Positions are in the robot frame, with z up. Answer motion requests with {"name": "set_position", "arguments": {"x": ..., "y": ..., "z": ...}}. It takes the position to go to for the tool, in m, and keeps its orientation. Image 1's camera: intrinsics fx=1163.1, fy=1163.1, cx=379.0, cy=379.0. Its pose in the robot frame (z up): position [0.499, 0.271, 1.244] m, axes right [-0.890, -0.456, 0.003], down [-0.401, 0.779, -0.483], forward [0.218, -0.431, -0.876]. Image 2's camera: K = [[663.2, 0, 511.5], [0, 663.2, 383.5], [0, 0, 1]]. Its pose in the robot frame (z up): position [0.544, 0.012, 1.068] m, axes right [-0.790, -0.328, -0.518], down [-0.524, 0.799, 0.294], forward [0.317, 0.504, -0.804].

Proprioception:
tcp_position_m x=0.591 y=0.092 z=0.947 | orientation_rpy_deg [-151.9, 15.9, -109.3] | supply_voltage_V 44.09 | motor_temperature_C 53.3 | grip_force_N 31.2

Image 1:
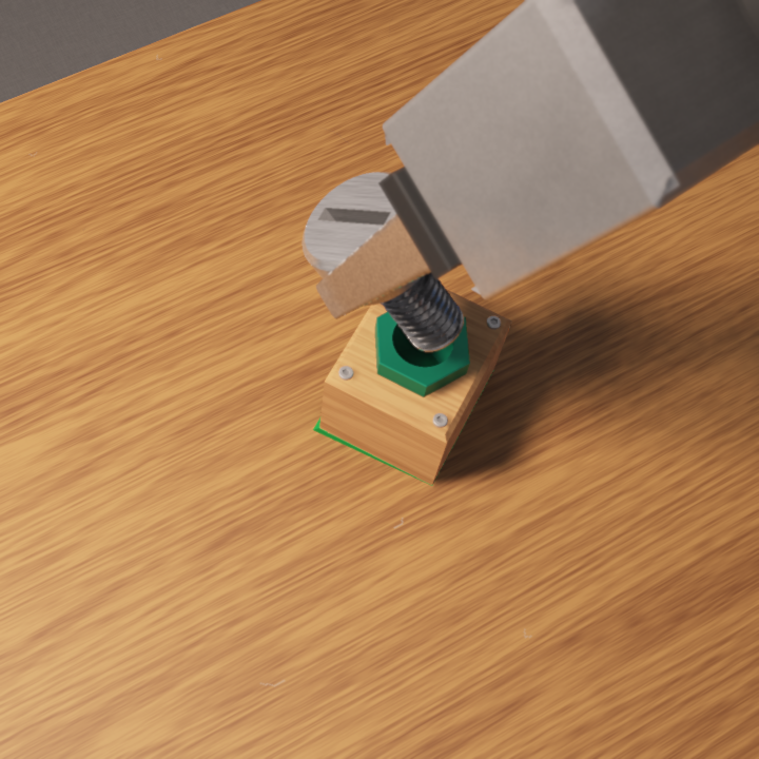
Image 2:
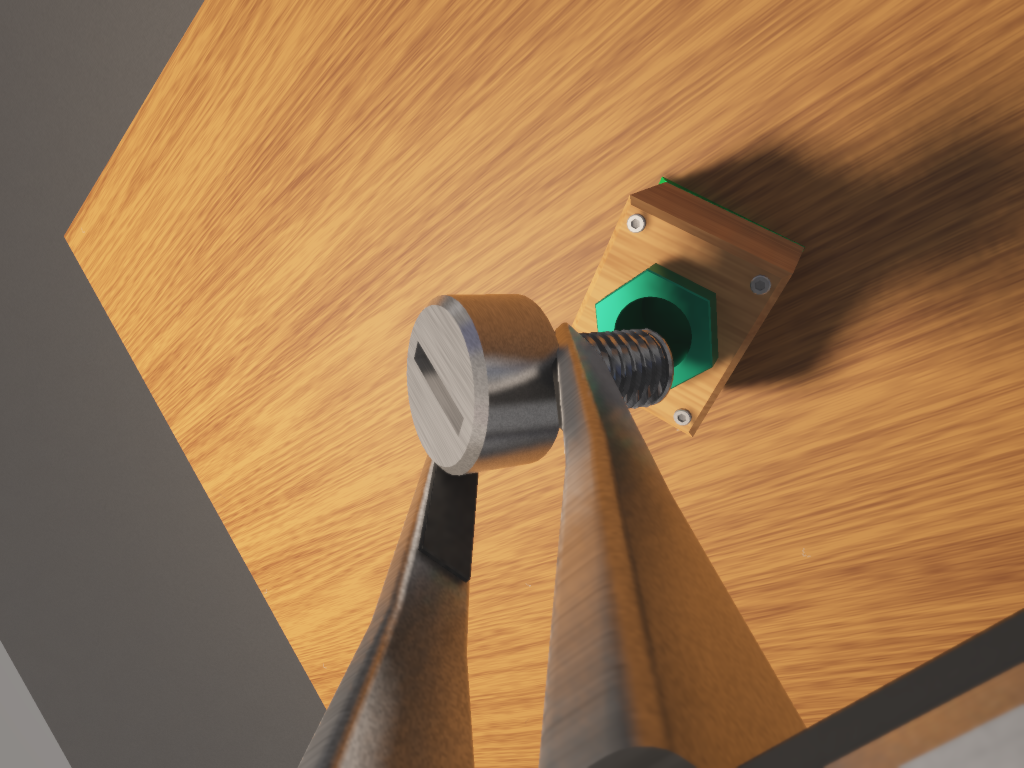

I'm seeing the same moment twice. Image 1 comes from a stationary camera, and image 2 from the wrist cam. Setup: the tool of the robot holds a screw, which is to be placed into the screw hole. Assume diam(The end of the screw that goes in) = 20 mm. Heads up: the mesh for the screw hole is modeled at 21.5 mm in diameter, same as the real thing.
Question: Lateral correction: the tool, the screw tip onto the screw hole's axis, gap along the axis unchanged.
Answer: {"name": "set_position", "arguments": {"x": 0.596, "y": 0.090, "z": 0.947}}
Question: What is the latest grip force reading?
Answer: 31.2 N
